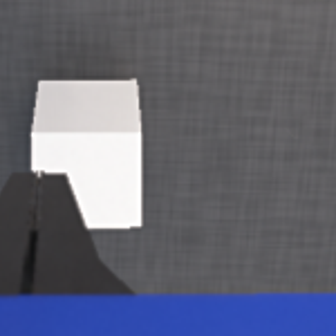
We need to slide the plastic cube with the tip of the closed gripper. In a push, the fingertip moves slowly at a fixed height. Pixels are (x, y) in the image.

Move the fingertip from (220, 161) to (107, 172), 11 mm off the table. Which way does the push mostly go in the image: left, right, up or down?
left

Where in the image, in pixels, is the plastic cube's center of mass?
(87, 150)

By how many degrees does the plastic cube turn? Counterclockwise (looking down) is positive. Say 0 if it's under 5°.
-34
